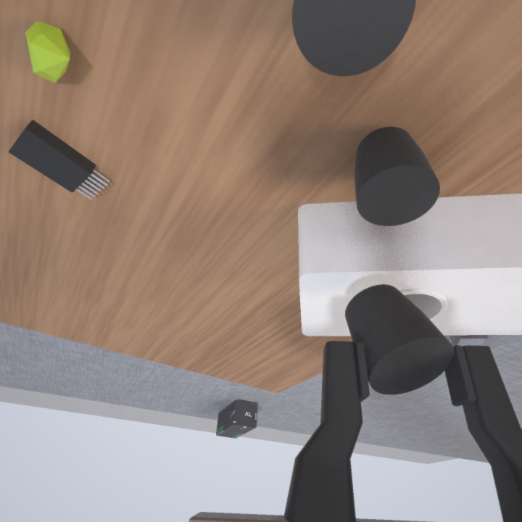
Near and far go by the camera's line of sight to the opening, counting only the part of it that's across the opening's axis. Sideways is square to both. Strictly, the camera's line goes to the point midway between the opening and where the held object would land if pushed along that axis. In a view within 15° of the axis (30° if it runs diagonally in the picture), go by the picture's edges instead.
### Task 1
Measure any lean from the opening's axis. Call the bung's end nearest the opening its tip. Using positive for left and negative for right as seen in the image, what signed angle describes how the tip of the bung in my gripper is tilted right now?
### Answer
18°
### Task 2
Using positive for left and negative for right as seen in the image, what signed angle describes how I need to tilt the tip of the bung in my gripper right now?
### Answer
-18°
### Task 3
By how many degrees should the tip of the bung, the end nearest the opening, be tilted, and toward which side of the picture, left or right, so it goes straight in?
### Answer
18° to the right
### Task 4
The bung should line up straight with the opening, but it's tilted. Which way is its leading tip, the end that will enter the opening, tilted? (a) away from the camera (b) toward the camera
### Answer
a
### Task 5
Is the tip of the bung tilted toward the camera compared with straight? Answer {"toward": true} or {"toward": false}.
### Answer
{"toward": false}
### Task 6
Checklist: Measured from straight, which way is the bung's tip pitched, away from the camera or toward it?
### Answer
The tip is pitched 9° away from the camera.
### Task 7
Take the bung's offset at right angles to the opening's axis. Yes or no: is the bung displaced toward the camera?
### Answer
Yes
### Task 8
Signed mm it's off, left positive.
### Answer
12.8 mm
